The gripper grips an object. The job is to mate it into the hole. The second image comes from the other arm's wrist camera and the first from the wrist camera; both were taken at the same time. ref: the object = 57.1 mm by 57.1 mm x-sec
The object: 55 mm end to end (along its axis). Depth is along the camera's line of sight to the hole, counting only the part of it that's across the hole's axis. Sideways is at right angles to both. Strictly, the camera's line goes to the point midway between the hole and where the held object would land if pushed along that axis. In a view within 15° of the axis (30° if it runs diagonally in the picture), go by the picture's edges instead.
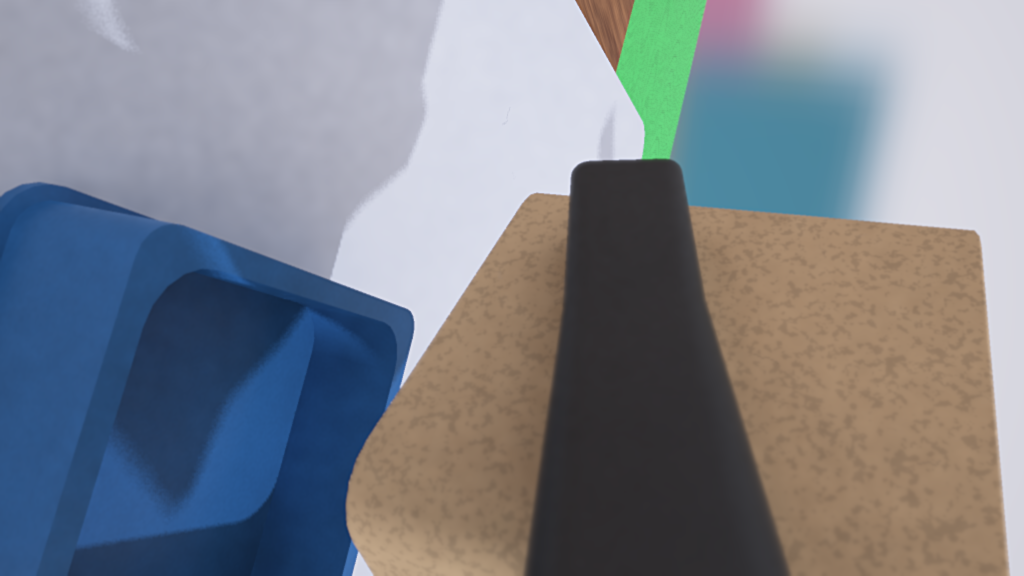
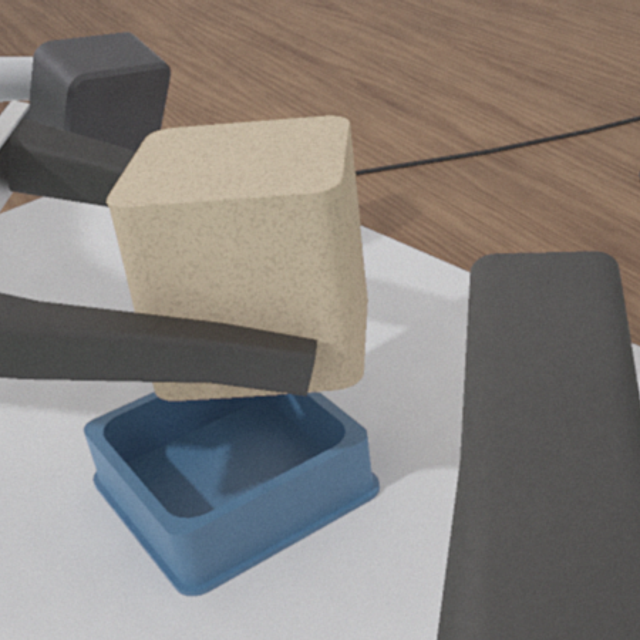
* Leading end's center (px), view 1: (499,443)
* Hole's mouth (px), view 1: (262,496)
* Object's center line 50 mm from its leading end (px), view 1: (878,536)
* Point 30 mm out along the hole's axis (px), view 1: (443,559)
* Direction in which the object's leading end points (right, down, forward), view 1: [-0.91, -0.13, 0.40]
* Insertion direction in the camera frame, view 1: [-0.92, -0.17, 0.35]
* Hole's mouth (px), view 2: (222,430)
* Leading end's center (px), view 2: (267,341)
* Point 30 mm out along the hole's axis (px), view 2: (204,349)
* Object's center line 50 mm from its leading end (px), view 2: (239,176)
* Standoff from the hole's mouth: 30 mm
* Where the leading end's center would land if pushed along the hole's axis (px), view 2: (282,424)
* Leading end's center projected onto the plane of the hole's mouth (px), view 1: (328,396)
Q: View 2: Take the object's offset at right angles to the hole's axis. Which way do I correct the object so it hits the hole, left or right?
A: left
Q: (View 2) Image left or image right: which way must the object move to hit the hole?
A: Image left
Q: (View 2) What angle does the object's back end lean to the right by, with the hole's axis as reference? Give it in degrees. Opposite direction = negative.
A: 0
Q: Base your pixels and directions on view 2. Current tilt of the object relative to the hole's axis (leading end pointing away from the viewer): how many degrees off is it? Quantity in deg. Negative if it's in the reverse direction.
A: -4
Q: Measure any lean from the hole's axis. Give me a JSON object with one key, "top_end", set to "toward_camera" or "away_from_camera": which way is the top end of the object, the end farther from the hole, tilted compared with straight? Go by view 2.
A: {"top_end": "away_from_camera"}
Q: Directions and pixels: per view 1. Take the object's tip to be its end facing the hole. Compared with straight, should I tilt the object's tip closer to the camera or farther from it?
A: Closer to the camera.
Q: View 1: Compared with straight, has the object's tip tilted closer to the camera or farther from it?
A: Farther from the camera.
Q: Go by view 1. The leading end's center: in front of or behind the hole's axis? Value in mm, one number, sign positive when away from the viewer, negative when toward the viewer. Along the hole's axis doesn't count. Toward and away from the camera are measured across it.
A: +7
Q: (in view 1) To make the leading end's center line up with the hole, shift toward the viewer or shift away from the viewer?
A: Toward
